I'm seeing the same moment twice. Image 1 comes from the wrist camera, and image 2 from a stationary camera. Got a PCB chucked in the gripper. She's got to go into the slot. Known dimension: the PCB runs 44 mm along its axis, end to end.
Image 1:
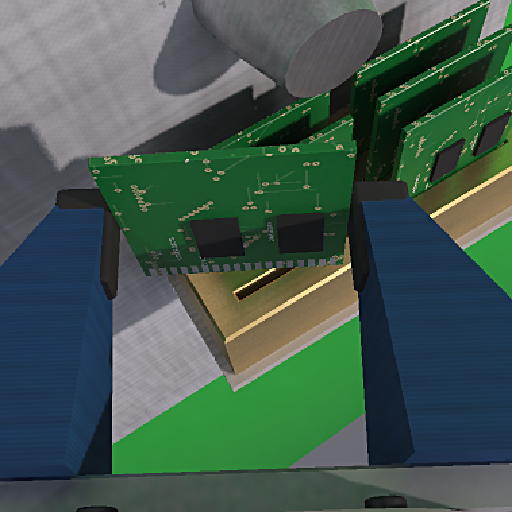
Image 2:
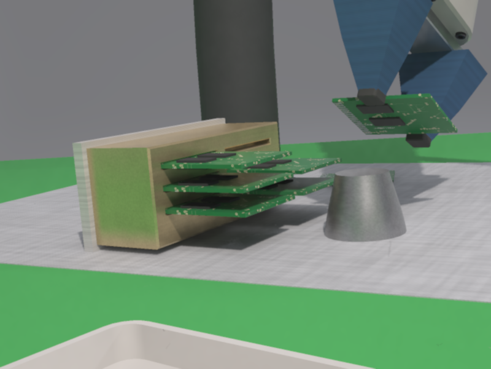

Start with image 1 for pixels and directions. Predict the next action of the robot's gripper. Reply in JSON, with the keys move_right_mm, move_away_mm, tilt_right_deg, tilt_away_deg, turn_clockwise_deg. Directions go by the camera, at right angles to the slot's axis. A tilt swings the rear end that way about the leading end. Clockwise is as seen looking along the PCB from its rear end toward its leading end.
{"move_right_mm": 12.9, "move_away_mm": 17.9, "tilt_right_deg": 0, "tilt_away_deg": 0, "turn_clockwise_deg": -29}
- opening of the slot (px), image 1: (302, 257)
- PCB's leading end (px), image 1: (243, 266)
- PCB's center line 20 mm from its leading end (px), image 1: (235, 224)
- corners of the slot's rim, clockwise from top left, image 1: (234, 292), (362, 216), (367, 223), (239, 300)
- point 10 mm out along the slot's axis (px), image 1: (302, 242)
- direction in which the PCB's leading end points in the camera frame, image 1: [0.07, 0.45, 0.89]
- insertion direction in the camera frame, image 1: [0.07, 0.45, 0.89]
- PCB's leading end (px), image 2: (349, 117)
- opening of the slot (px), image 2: (248, 146)
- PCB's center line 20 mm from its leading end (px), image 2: (390, 115)
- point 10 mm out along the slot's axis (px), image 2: (267, 145)
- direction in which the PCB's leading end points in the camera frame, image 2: [-0.83, -0.02, 0.55]
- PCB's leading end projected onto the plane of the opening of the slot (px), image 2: (269, 120)
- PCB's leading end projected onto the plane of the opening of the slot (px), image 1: (256, 330)
